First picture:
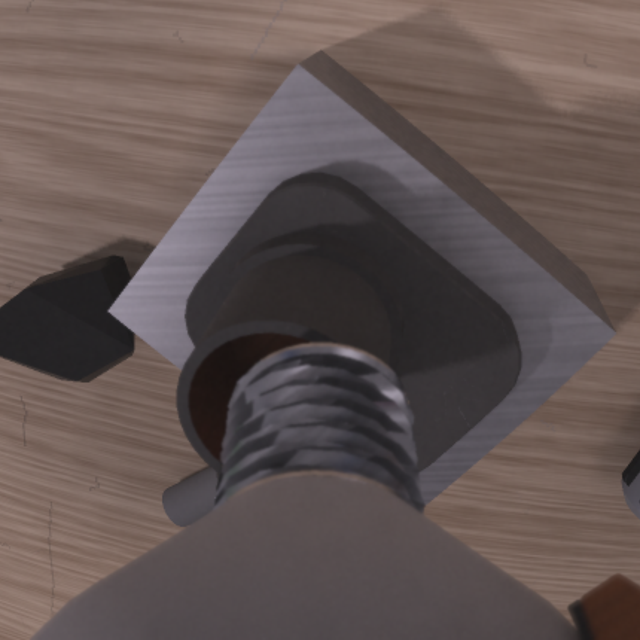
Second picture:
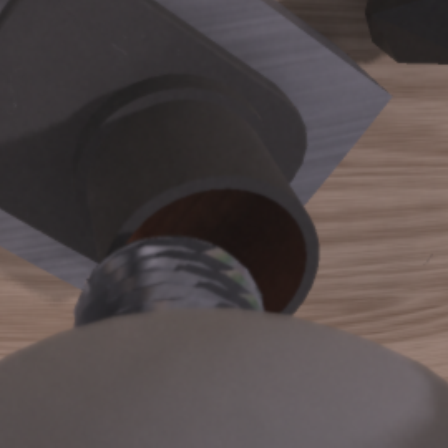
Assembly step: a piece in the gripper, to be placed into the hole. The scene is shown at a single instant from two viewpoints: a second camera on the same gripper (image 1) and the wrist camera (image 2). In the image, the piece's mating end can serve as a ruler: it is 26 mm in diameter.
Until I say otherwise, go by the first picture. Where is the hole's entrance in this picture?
(276, 414)

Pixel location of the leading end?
(320, 411)

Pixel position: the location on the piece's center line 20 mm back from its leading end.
(318, 515)

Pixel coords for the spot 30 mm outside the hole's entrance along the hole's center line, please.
(227, 546)

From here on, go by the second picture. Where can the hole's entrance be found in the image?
(213, 272)

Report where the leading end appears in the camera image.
(168, 313)

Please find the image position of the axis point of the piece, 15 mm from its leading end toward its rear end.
(174, 370)

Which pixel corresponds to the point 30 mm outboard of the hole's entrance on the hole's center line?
(271, 414)

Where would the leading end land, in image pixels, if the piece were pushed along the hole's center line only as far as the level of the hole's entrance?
(164, 298)

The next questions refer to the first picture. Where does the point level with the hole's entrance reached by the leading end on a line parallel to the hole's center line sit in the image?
(324, 398)

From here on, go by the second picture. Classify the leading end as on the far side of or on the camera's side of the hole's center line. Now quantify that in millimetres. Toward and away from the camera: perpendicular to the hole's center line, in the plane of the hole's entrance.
far side, 1.6 mm

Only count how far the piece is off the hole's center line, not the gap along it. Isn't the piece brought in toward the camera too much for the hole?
No

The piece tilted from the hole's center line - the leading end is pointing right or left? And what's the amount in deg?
right, 5 degrees

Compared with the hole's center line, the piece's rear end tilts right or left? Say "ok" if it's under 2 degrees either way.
left

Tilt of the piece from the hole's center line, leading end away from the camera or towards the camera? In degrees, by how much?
away, 10 degrees

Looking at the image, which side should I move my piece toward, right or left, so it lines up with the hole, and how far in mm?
Right, 7.8 mm

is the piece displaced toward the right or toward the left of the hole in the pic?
toward the left

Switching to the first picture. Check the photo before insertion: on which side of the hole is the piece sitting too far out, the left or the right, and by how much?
The right, 6.0 mm

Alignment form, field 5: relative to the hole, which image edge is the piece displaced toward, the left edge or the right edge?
Right edge
